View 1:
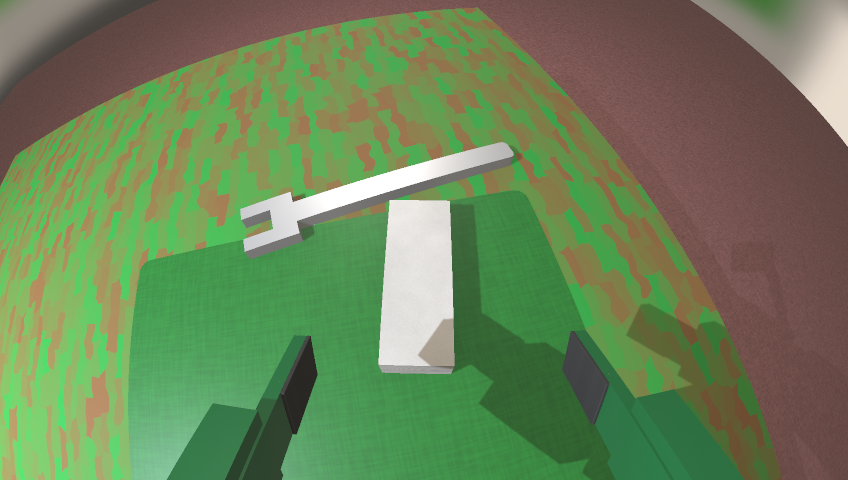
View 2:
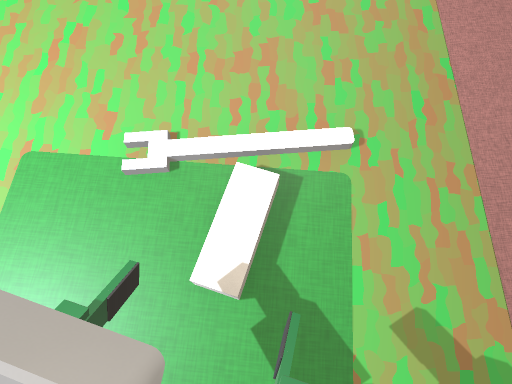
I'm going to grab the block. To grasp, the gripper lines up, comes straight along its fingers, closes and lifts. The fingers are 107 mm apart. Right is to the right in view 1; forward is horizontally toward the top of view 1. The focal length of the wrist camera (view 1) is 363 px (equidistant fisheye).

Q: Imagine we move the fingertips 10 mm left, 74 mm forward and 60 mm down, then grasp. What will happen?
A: It's held firmly, and lifts cleanly.
